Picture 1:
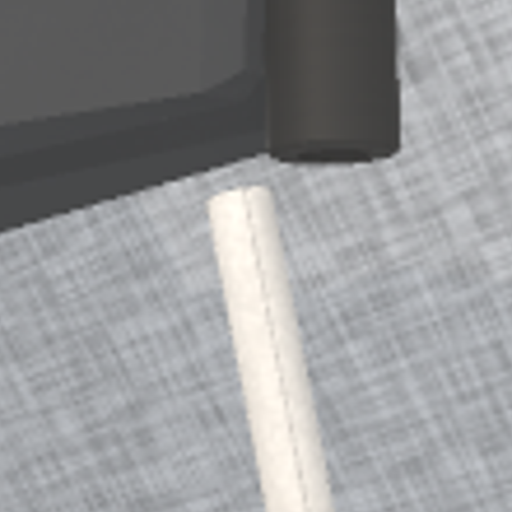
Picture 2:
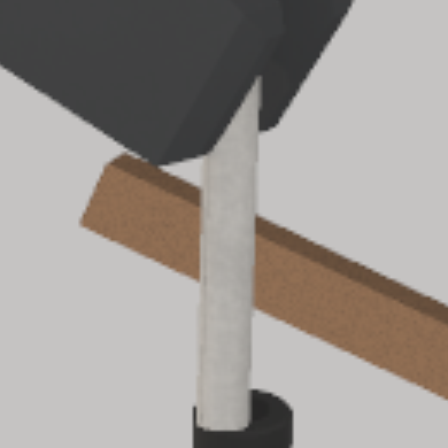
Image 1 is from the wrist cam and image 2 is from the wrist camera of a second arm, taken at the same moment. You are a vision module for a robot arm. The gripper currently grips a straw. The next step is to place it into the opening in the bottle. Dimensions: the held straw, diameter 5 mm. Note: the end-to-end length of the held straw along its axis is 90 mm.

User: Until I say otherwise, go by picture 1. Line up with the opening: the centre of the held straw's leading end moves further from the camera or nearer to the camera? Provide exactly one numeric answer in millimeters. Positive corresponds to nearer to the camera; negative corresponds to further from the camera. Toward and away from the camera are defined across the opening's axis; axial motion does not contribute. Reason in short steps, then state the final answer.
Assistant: Picture 1: tip at (238,197), opening at (334,155)
Picture 2: tip at (222,423), opening at (242,408)
Let g be the gap along the axis, d the offset away from picture 1's camera, and s the offset to the right in picture 1
s ≈ -7.2 mm
In picture 1 it looks 2.9 mm out along the axis: 0.99 g + 0.16 d = 2.9
In picture 2 it looks -1.9 mm across the axis (right is positive): 0.79 d + 0.61 s = -1.9
Solving: g = 2.4 mm, d = 3.2 mm
Final answer: 3.2
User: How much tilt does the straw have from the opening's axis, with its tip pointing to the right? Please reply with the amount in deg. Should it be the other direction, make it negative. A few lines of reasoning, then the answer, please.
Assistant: Tip at (238,197)
20 mm back along its center line: (289,455)
If it were straight, that would be at (246,462)
The difference has a component of 43.0 px to the right
At about 13.43 px/mm, that's 43.0 / 13.43 = 3.2 mm
Its tail end leans asin(3.2 / 20) = 9° that way, so its tip points to the left
Final answer: -9
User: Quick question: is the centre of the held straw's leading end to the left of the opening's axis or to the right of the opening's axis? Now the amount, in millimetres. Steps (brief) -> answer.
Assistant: Tip at (238,197), opening at (334,155)
Gap along the axis ≈ 2.4 mm
Pushed straight in, it lands at (237,165)
Its miss has a component of 96.9 px to the left
Scale that way ≈ 13.36 px/mm
Offset = 96.9 / 13.36 = 7.3 mm
Final answer: left, 7.3 mm
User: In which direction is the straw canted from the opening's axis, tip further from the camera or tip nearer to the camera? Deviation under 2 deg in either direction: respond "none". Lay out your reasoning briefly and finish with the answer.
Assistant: If it were straight, the straw would be seen about 82° from end-on
It's seen about 76° from end-on
Its tail end leans 82 - 76 = 6° nearer to the camera, so its tip points further from the camera
Final answer: further
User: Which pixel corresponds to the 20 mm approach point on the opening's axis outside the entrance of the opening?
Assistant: (343,425)
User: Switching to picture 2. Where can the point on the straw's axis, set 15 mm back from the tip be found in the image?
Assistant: (227,267)
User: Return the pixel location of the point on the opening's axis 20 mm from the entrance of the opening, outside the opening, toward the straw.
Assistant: (244,219)
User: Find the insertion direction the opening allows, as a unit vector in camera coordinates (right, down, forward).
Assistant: [-0.01, 0.90, 0.44]
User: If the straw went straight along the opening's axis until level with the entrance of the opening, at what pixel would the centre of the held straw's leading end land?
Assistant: (222,445)
